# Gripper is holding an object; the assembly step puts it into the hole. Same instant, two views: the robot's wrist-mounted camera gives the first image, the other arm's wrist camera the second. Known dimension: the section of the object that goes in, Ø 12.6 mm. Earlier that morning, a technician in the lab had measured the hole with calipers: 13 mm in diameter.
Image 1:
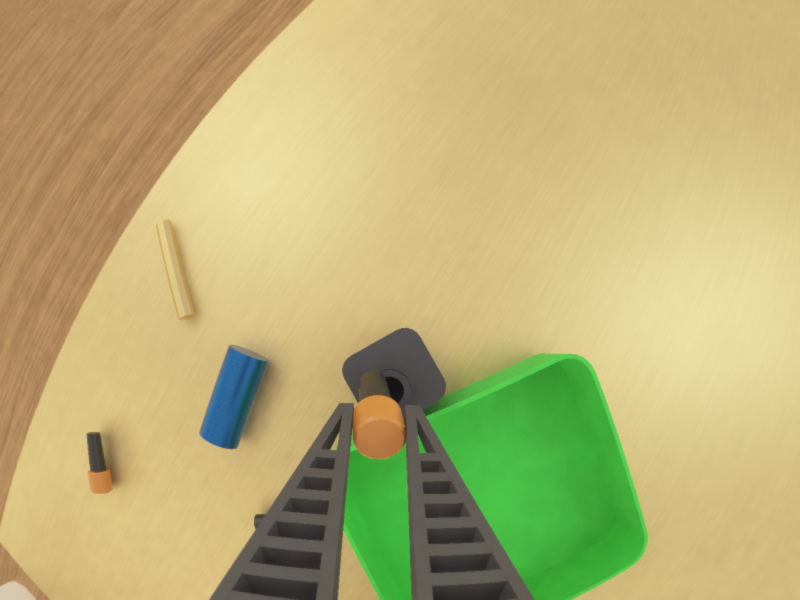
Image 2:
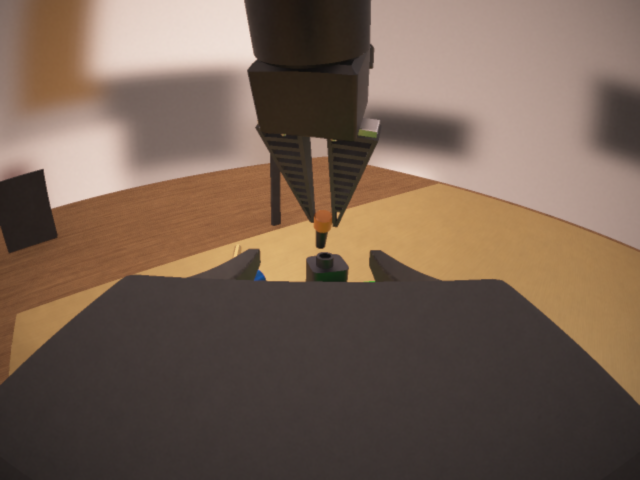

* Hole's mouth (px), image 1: x=389, y=391
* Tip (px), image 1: x=372, y=381
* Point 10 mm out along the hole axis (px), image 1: x=388, y=393
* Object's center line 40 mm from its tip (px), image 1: x=379, y=434
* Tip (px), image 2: x=320, y=245
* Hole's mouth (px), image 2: x=325, y=255
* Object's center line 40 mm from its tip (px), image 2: x=323, y=217
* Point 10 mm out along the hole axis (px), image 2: x=325, y=247
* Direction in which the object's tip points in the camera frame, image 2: [-0.07, 0.67, 0.73]
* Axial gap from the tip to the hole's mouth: 9.2 mm
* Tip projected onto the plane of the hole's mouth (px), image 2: x=320, y=253
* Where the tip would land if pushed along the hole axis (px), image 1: x=374, y=380
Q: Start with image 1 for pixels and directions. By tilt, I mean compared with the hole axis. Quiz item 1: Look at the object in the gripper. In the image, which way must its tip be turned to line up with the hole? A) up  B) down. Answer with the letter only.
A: B
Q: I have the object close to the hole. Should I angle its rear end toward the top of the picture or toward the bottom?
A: Top
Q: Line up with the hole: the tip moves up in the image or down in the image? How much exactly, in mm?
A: Down, 4.7 mm
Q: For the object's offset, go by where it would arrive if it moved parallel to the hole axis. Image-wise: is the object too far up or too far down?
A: Too far up
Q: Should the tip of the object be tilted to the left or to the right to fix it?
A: The tip should be tilted to the right.
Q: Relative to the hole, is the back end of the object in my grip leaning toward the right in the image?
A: Yes
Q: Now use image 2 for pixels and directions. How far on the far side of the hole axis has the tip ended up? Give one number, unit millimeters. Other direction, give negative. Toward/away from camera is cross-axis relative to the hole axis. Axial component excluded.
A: 5.9
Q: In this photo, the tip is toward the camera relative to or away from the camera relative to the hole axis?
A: Away
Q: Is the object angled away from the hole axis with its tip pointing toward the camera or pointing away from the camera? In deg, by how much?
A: Away, 23°
